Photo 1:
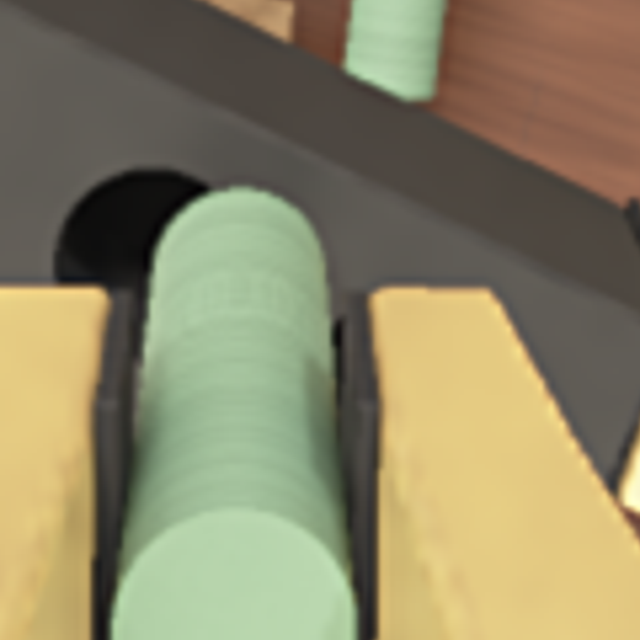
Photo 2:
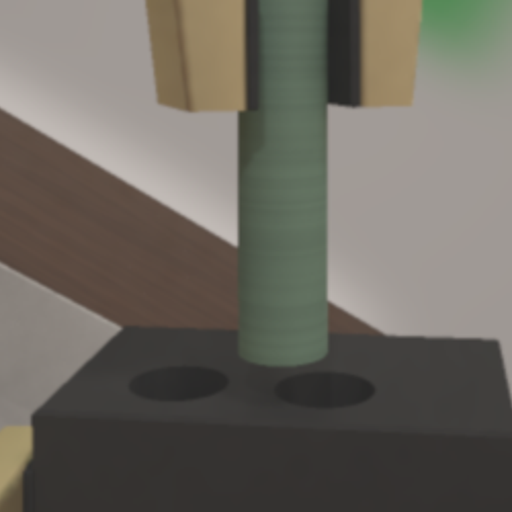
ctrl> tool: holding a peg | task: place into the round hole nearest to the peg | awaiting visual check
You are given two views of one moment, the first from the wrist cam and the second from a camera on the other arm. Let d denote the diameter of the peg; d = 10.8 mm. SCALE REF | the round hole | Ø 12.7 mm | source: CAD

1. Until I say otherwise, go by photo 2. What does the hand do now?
Shift the peg 5 mm right and 3 mm to the far side. Then slide it straight in.
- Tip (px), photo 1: [239, 275]
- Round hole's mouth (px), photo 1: [150, 263]
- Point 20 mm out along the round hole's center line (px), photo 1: [137, 375]
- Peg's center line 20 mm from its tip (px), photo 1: [237, 392]
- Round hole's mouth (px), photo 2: [324, 389]
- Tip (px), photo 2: [282, 350]
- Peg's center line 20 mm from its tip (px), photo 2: [282, 187]
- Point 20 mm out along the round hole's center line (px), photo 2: [324, 229]
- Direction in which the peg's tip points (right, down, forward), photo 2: [0.00, 1.00, 0.03]
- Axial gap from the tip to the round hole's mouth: 6 mm
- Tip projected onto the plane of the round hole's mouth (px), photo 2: [282, 397]
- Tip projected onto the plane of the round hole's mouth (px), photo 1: [240, 246]
